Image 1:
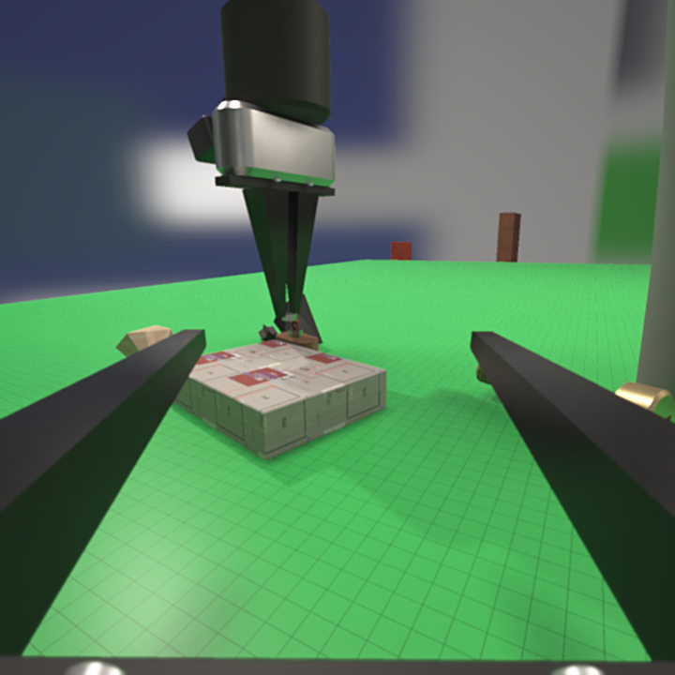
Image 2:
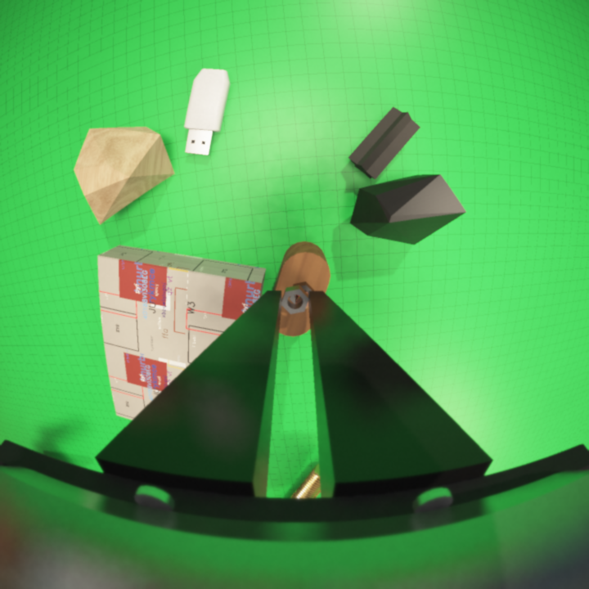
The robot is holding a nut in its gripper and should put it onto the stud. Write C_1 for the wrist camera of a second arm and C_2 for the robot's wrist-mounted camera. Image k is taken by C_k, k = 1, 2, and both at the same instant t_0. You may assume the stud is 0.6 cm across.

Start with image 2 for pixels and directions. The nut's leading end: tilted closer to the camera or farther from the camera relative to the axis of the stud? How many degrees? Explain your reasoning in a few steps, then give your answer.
Leading end at [295, 296]
10 mm back along its center line: [295, 306]
If it were straight, that would be at [295, 306]
The difference has a component of 0.0 px farther from the camera
At about 2.44 px/mm, that's 0.0 / 2.44 = 0.0 mm
Its back end leans asin(0.0 / 10) = 0° that way
So: 0°
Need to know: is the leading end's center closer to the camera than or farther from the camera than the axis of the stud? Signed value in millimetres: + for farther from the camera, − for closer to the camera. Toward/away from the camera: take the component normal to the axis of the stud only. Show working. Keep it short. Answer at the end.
Image 2: leading end at [295, 296], stud at [302, 303]
Image 1: leading end at [289, 320], stud at [295, 320]
Let g be the gap along the axis, d the offset away from image 2's camera, and s the offset to the right in image 2
s ≈ -3.0 mm
In image 2 it looks -2.8 mm out along the axis: 0.39 g + 0.92 d + 0.03 s = -2.8
In image 1 it looks 0.1 mm out along the axis: 0.98 g - 0.12 d + 0.15 s = 0.1
Solving: g = 0.2 mm, d = -3.0 mm
So: -3.0
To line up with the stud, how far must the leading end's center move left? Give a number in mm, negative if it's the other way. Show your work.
Leading end at [295, 296], stud at [302, 303]
Gap along the axis ≈ 0.2 mm
Pushed straight on, it lands at [295, 296]
Its miss has a component of 7.3 px left
Scale that way ≈ 2.46 px/mm
Offset = 7.3 / 2.46 = 3.0 mm
So: -3.0
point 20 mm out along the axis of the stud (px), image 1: [294, 294]
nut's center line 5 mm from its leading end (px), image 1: [289, 313]
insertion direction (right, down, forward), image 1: [0.01, 0.97, 0.23]
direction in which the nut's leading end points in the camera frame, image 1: [0.01, 0.97, 0.23]
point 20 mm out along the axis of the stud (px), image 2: [303, 325]
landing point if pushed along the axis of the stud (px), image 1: [289, 320]
